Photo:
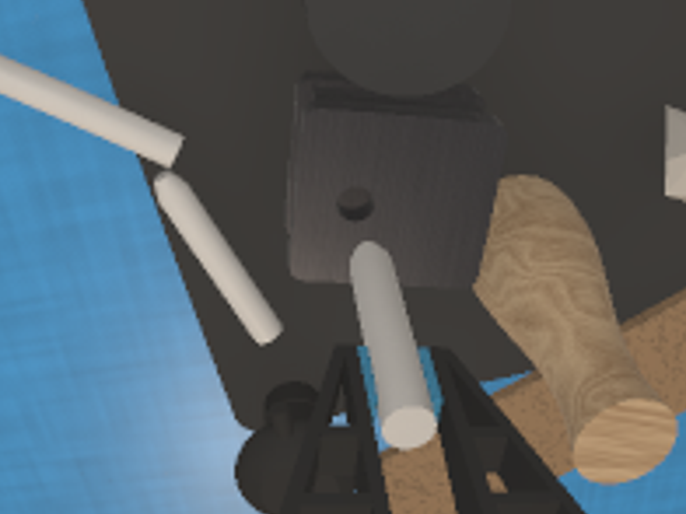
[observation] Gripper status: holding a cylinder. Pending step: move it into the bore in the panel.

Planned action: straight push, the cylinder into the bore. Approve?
Yes. It's lined up and straight, so guide it straight in.
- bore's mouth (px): [355, 204]
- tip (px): [367, 252]
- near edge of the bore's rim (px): [351, 187]
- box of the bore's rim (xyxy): [336, 186, 374, 221]
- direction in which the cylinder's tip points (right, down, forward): [-0.06, -0.61, 0.79]
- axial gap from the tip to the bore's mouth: 24.6 mm
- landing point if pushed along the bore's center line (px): [355, 204]
